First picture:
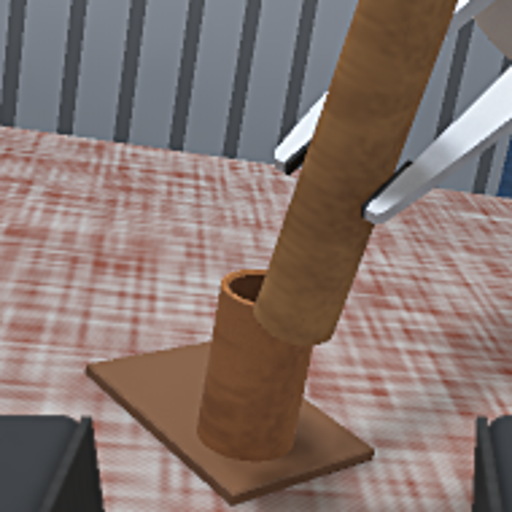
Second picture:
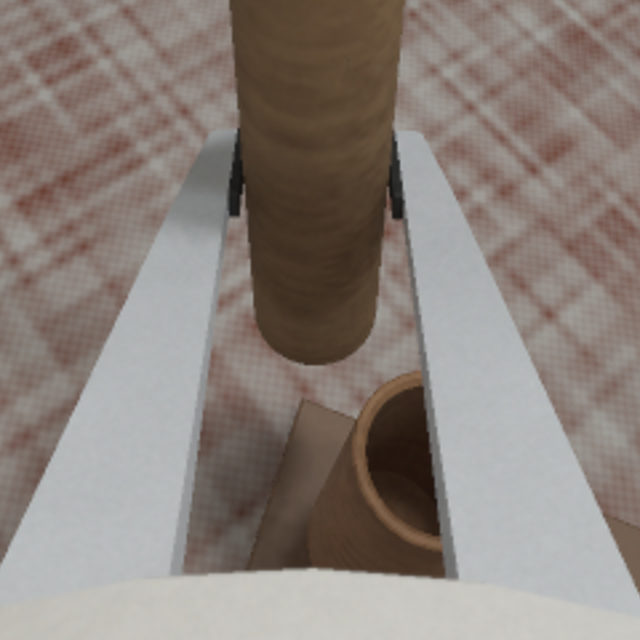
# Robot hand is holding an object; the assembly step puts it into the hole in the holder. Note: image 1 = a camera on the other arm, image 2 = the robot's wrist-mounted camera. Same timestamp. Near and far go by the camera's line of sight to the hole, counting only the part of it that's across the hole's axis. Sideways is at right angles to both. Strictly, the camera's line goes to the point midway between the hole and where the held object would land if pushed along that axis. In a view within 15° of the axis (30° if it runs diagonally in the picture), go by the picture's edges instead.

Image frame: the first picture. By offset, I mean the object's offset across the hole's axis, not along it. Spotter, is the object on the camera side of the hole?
Yes
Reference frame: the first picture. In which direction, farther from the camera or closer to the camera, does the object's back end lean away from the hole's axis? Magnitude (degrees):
closer, 5°
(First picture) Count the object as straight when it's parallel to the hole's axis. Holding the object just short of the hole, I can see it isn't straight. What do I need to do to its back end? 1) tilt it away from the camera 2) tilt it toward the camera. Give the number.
1
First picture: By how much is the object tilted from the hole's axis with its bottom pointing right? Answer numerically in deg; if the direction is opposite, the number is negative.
-8
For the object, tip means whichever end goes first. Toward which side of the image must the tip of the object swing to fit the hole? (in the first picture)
Right
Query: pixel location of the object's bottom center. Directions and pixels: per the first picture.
(292, 325)
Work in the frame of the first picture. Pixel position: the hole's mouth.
(272, 288)
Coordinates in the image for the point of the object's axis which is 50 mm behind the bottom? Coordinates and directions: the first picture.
(356, 146)
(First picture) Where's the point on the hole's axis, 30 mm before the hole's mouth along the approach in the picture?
(290, 186)
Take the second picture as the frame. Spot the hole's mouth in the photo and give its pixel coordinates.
(439, 455)
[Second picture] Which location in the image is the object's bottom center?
(315, 309)
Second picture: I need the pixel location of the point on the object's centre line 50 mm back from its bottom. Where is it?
(316, 148)
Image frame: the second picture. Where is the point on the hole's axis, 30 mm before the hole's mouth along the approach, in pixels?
(489, 382)
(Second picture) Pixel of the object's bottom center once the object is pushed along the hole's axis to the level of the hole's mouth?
(312, 317)
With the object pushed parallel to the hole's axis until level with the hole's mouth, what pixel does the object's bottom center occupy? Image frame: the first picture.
(290, 336)
